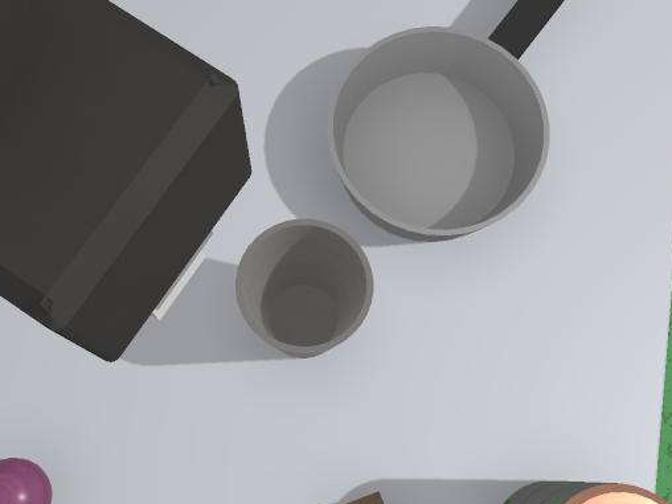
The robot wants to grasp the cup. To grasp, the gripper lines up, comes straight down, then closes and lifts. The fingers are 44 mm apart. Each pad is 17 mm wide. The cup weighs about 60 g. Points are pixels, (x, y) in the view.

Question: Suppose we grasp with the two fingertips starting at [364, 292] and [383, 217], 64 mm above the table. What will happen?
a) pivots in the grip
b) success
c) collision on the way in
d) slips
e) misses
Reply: c
